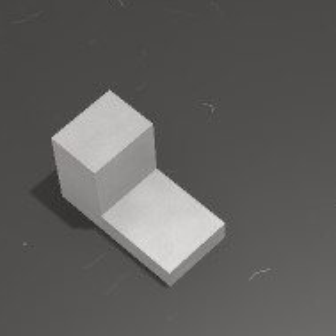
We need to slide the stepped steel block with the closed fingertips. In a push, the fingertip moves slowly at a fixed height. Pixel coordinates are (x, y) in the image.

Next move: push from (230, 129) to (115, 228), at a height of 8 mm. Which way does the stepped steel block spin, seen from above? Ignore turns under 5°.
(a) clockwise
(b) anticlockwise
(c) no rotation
a
